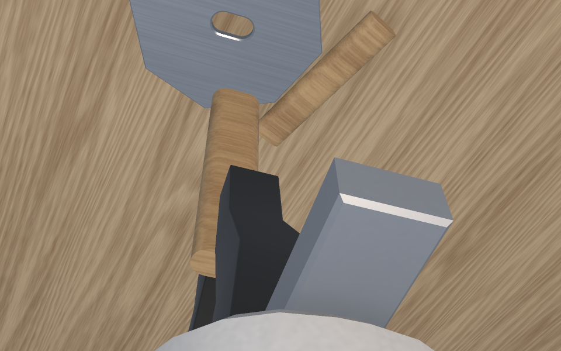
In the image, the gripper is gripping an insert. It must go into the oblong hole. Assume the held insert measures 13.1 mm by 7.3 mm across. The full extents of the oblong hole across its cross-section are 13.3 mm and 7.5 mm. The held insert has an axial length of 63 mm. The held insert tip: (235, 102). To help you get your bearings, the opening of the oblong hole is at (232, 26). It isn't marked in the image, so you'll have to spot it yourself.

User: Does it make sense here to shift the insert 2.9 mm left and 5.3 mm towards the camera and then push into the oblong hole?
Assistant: Yes. It's already straight, so go ahead.
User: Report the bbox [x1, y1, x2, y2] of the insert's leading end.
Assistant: [212, 88, 259, 116]
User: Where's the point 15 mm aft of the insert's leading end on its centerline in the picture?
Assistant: (233, 132)
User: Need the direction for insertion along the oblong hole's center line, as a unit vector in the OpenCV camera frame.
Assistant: [-0.02, -0.60, 0.80]
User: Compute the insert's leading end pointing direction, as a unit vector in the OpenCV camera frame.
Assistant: [-0.02, -0.60, 0.80]
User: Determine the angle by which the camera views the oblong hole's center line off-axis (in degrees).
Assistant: 24
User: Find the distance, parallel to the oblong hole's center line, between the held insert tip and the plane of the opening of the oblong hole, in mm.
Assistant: 37.5 mm
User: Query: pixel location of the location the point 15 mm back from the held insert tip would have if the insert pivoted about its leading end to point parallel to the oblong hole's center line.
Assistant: (233, 132)
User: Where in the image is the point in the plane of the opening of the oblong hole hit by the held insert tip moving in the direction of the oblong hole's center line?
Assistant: (240, 42)
